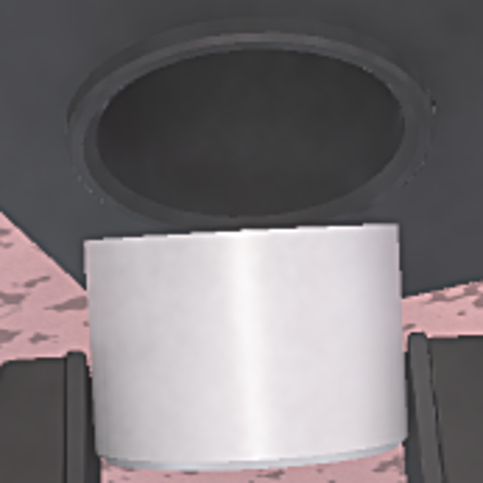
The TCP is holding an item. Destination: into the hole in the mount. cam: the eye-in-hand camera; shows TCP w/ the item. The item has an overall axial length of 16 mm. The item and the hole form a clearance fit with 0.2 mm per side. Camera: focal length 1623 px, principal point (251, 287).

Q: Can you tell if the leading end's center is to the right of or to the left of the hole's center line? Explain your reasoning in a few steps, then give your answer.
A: Leading end at (240, 233), hole at (251, 149)
Gap along the axis ≈ 6.9 mm
Pushed straight in, it lands at (236, 153)
Its miss has a component of 14.9 px to the left
Scale that way ≈ 13.51 px/mm
Offset = 14.9 / 13.51 = 1.1 mm
Answer: left

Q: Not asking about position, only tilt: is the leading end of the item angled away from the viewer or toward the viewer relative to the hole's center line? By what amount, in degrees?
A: 29° toward

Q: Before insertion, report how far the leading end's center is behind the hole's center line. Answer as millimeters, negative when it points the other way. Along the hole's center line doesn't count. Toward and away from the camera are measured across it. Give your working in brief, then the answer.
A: Leading end at (240, 233), hole at (251, 149)
Gap along the axis ≈ 6.9 mm
Pushed straight in, it lands at (236, 153)
Its miss has a component of 3.0 px away from the viewer
Scale that way ≈ 7.34 px/mm
Offset = 3.0 / 7.34 = 0.4 mm
Answer: 0.4
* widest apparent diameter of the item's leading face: 313 px
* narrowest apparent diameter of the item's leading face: 4 px
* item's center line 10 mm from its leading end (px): (248, 371)
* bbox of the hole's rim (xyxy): [96, 57, 405, 227]
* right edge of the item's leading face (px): (396, 225)
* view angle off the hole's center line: 57°
